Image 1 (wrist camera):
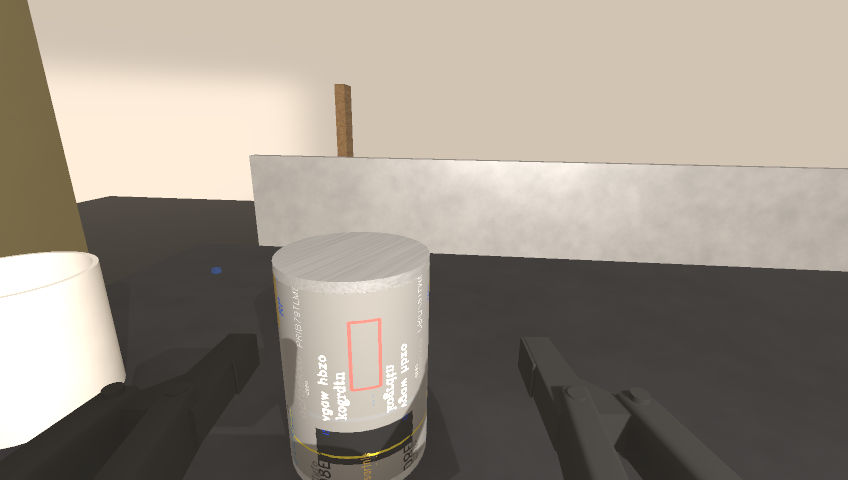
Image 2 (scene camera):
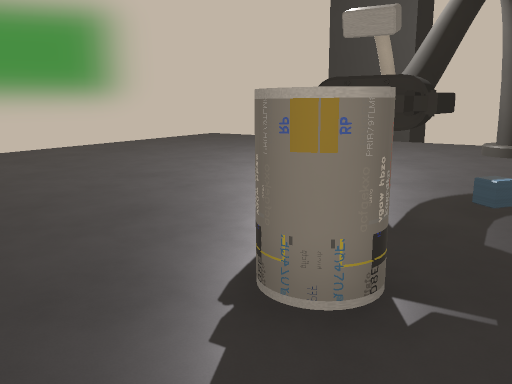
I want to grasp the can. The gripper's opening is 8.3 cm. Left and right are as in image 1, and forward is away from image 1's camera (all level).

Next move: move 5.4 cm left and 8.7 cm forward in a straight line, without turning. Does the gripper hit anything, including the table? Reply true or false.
true
